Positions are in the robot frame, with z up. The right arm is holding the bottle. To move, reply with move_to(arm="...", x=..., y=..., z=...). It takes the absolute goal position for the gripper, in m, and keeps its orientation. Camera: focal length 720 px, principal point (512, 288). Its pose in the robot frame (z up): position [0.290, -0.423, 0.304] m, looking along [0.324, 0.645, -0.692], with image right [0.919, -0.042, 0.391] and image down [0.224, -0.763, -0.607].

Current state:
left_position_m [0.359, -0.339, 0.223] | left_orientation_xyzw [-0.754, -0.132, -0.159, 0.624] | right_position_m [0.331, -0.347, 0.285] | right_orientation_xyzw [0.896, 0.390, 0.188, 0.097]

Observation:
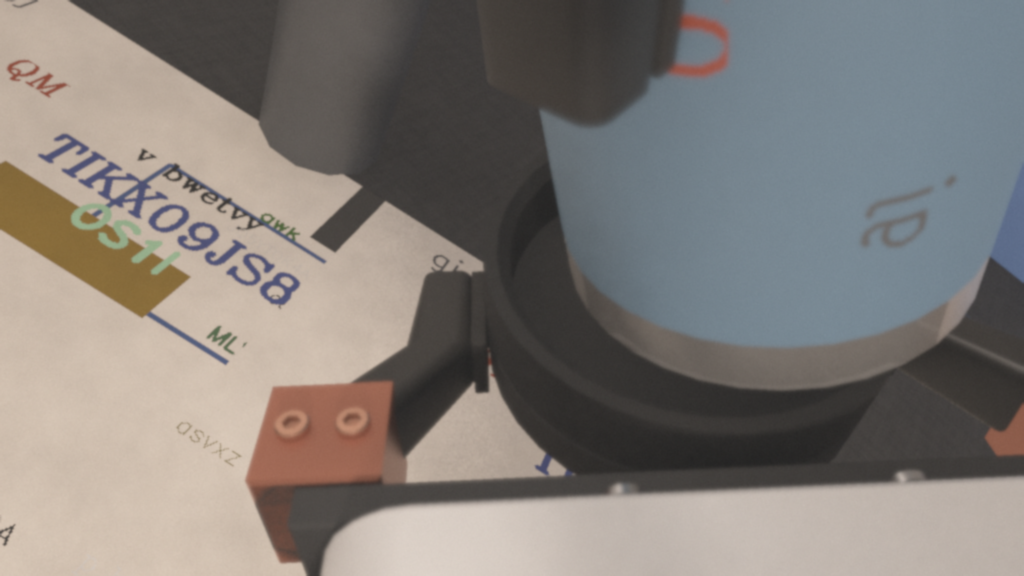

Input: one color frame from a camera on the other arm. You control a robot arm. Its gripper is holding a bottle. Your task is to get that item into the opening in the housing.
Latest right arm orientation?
[0.896, 0.390, 0.188, 0.097]
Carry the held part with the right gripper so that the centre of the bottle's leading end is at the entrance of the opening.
move_to(arm="right", x=0.327, y=-0.341, z=0.277)
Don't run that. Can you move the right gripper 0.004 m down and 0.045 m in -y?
move_to(arm="right", x=0.331, y=-0.392, z=0.281)
